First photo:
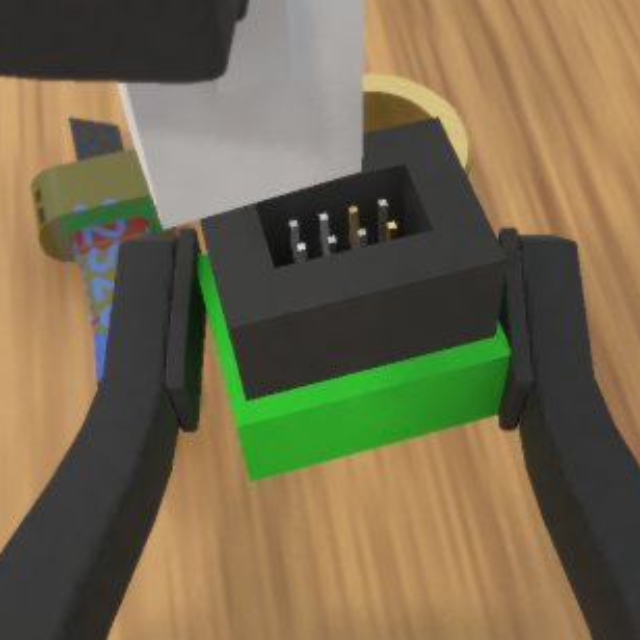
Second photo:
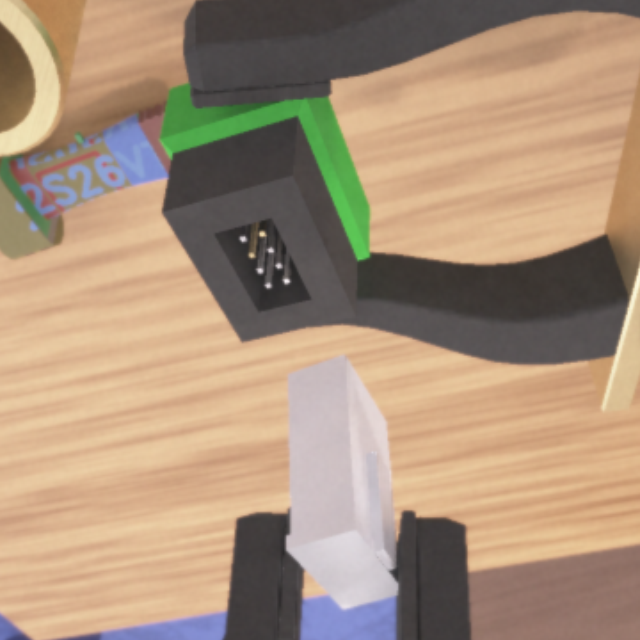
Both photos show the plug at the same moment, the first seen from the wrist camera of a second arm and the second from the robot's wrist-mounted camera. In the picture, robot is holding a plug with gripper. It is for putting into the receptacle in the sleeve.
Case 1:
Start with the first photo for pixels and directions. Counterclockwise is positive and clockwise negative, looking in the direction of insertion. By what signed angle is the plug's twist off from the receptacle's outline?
+5°
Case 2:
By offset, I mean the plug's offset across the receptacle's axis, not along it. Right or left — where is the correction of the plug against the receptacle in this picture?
Right
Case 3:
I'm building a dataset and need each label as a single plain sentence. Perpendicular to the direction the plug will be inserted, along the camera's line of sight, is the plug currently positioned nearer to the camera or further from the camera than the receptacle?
It is positioned nearer to the camera.
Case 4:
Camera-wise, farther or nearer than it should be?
Nearer
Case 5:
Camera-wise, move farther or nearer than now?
Farther
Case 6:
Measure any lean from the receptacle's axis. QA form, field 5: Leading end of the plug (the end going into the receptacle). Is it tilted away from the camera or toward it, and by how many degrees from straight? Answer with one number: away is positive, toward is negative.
4°
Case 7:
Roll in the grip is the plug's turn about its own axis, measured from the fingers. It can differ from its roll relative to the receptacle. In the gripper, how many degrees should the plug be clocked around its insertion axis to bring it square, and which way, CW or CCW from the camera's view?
24° CW
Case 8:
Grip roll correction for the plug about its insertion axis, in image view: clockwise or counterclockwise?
clockwise
